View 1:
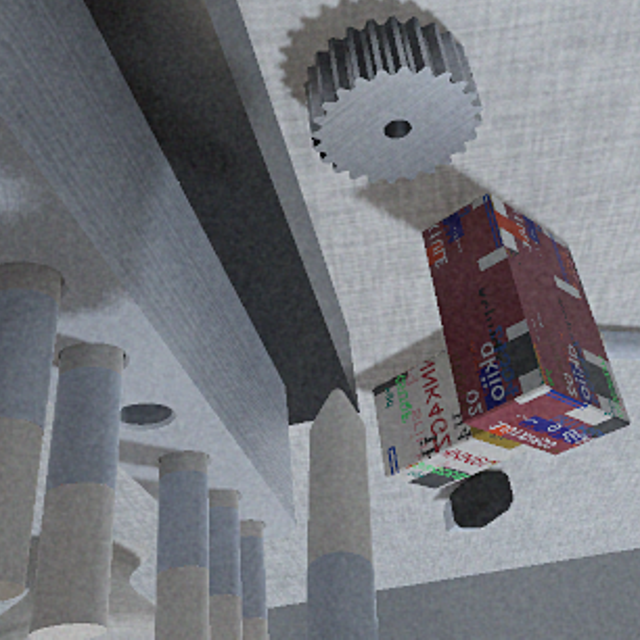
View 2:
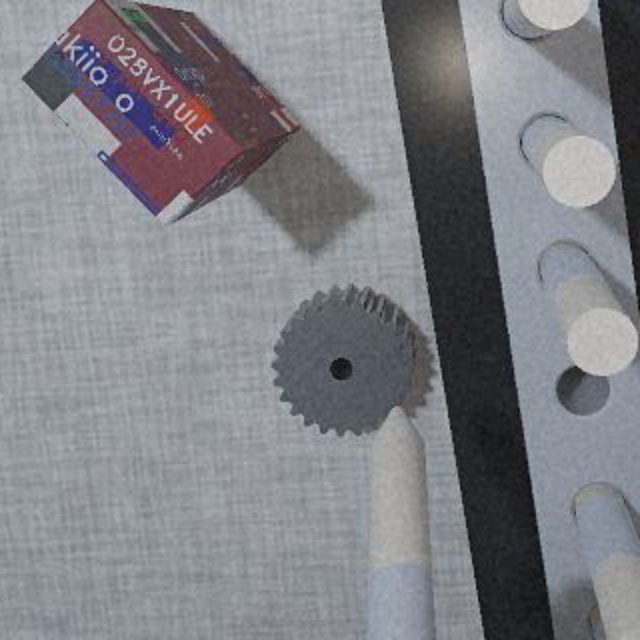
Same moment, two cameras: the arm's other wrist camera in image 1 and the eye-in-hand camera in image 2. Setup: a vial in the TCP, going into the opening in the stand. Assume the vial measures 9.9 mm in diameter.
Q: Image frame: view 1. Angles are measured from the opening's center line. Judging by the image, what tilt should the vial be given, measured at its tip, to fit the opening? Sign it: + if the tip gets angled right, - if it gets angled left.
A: -7°
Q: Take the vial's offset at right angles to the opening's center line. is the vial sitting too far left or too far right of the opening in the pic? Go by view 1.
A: too far right
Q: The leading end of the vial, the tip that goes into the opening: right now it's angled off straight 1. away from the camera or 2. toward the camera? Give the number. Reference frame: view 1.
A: 1
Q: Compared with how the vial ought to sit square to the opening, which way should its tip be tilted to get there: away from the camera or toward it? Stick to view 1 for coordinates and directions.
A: Toward it
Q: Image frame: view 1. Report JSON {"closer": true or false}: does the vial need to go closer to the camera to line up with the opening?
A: {"closer": false}
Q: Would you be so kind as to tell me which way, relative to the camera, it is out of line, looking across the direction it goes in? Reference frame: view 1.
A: Toward the camera
